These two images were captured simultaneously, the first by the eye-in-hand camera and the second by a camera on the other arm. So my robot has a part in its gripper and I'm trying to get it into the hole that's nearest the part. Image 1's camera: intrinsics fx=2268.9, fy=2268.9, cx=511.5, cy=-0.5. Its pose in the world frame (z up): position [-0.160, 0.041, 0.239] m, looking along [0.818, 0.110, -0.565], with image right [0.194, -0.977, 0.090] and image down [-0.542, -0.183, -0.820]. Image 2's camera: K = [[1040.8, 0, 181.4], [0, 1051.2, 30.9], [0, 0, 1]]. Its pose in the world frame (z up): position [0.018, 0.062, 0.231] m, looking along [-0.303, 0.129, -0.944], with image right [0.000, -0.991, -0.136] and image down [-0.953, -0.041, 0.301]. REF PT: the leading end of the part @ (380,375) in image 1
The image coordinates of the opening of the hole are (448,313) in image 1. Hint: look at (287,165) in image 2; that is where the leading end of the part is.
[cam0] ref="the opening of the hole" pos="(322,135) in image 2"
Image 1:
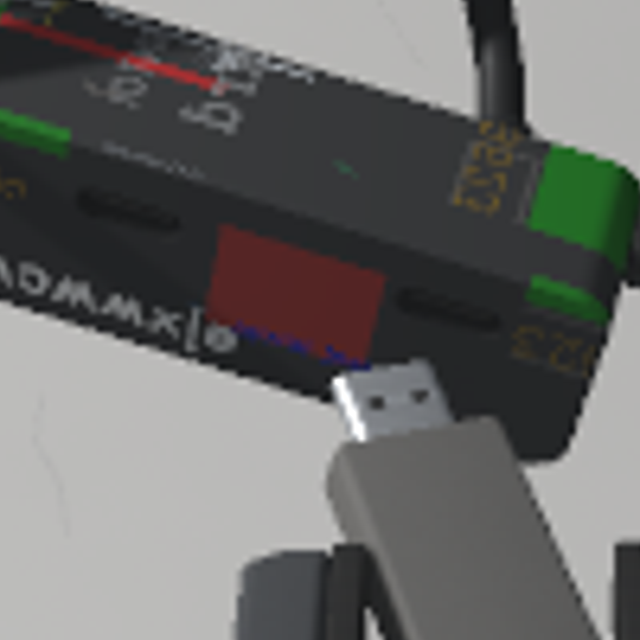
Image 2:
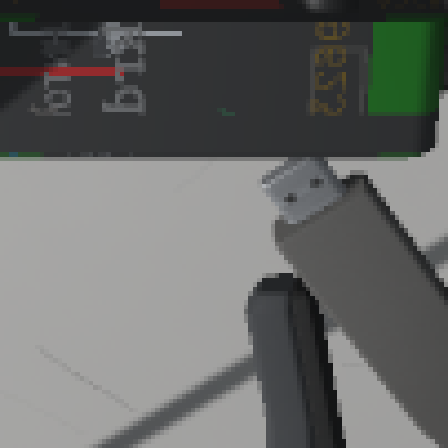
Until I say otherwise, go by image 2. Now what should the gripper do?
Swing the part's rear end 34° left and 9° toward the camera, pivoting on its tip. Shift the part 3.9 mm right and 2.6 mm toward the camera. Then guide it straight in.
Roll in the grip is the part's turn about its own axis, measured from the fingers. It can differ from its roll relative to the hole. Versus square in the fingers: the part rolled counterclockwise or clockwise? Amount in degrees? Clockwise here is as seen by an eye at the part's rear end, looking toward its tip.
clockwise, 14°
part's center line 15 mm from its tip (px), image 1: (448,537)
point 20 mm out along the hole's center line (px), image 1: (384,507)
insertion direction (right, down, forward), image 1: [0.20, -0.58, 0.79]
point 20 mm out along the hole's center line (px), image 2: (314,284)
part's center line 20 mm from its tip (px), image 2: (372,278)
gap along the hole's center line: 5.5 mm
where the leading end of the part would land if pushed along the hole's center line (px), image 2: (289,124)
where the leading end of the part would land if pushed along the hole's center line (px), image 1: (397,326)
